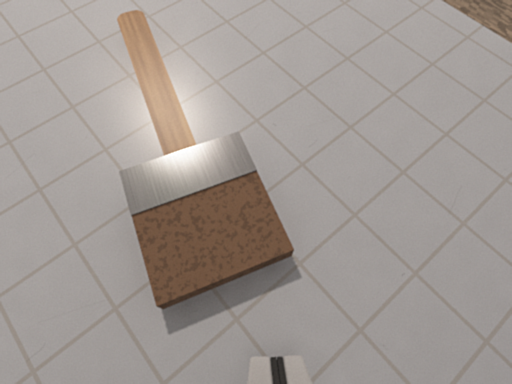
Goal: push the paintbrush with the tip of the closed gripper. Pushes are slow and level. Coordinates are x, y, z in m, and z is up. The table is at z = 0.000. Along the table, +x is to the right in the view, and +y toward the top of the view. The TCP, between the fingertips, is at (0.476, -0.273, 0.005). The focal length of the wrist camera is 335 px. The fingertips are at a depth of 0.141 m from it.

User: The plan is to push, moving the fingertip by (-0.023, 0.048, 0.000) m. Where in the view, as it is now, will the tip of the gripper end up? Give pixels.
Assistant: (226, 255)

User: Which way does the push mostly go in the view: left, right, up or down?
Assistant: up

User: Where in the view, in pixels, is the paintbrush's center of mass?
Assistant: (184, 160)

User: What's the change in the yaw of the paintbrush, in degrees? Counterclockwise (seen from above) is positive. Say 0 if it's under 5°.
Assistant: 0

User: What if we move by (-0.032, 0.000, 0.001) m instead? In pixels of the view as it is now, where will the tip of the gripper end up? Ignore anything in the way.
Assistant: (200, 368)
